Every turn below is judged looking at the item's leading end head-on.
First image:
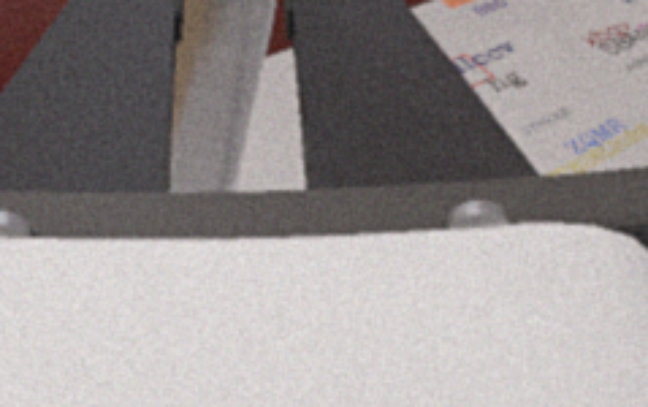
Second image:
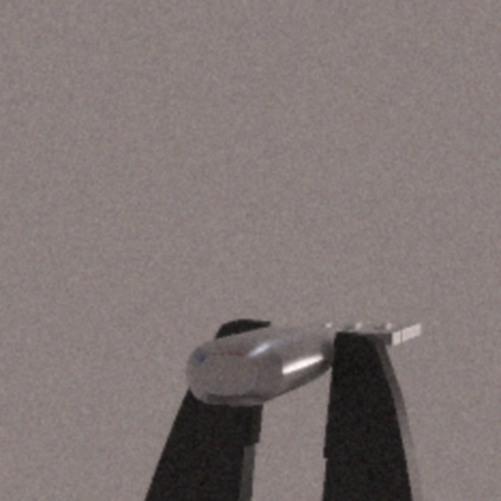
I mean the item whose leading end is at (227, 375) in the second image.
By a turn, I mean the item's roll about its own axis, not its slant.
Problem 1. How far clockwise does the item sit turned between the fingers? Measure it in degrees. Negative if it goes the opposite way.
-6
